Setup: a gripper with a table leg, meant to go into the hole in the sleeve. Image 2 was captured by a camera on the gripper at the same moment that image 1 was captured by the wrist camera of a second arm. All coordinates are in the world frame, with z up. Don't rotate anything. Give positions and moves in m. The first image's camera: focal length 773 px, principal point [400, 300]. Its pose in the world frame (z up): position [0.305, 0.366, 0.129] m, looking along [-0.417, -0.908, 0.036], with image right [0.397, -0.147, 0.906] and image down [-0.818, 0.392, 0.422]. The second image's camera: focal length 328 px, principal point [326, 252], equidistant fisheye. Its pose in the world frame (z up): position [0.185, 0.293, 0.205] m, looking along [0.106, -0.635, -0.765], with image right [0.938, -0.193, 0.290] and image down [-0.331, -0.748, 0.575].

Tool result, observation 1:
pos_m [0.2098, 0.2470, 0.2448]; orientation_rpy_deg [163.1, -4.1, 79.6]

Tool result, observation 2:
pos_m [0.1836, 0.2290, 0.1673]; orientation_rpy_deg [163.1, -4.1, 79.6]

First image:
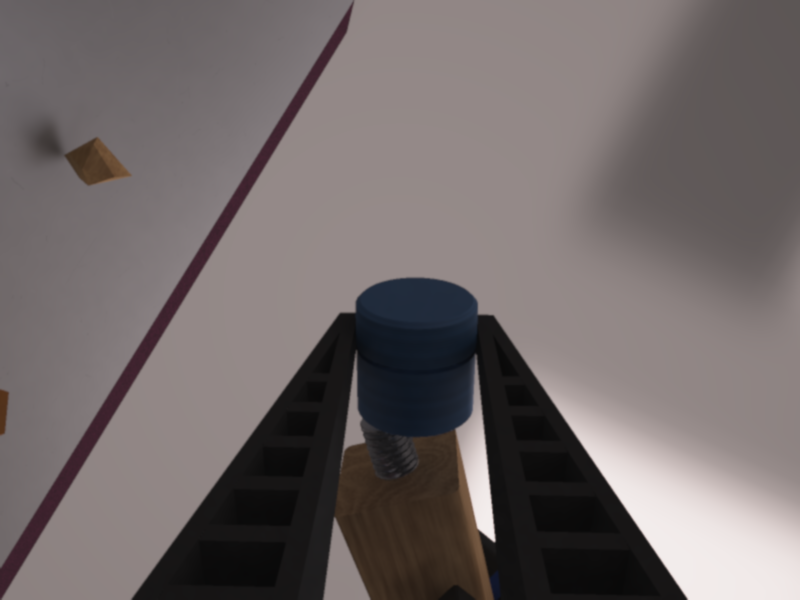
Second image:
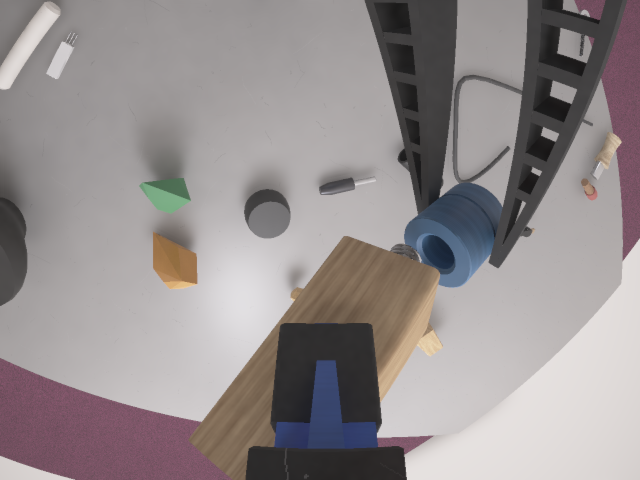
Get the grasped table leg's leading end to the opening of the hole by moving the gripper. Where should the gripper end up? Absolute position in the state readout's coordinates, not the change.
[0.1904, 0.2304, 0.1722]
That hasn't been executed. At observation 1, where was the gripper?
[0.2098, 0.2470, 0.2448]
